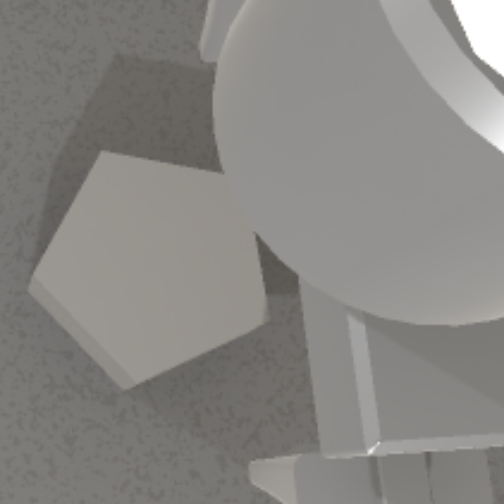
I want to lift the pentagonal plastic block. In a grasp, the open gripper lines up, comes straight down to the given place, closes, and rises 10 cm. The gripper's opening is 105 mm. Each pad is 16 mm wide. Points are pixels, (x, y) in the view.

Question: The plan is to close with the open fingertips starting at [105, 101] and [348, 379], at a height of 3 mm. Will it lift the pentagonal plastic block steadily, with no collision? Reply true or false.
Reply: false
